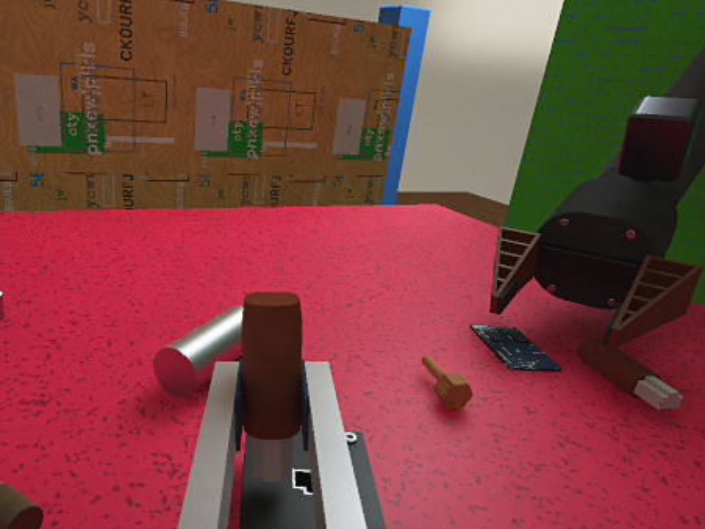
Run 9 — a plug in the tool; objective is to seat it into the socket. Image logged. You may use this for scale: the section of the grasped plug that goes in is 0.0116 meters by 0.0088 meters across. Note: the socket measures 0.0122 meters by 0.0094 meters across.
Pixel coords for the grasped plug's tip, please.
[271, 471]
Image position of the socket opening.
[314, 480]
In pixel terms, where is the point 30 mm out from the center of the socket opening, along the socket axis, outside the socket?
[327, 398]
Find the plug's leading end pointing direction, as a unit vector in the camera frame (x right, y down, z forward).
[0.00, 0.94, 0.33]
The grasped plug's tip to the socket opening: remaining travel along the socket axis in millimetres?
4.9 mm
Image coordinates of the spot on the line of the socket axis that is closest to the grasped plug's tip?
[316, 467]
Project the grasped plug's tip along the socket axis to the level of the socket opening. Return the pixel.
[270, 484]
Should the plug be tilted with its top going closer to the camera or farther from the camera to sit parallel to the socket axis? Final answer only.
closer
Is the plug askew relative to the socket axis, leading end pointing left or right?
right
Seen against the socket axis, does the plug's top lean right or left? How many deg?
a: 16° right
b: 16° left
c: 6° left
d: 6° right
c
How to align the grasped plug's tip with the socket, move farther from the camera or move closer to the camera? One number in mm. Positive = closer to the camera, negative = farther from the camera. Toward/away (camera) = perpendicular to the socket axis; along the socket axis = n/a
-4.9
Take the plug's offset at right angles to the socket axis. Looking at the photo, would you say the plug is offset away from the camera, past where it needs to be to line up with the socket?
No
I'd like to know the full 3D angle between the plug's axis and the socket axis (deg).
7°
